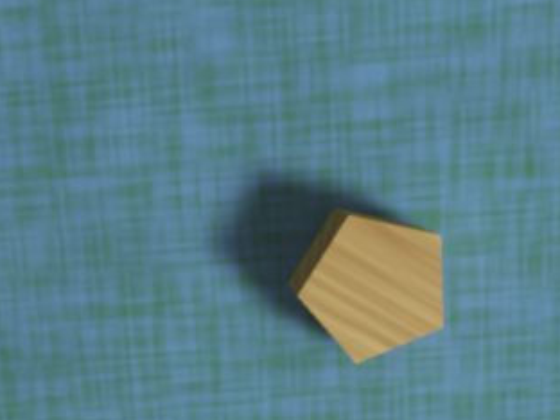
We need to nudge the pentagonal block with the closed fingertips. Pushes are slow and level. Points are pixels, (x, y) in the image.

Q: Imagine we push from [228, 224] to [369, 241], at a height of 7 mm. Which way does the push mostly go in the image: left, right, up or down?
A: right

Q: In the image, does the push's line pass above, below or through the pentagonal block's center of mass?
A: Above it

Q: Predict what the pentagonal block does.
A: It slides, and turns clockwise by about 25° (seen from above).
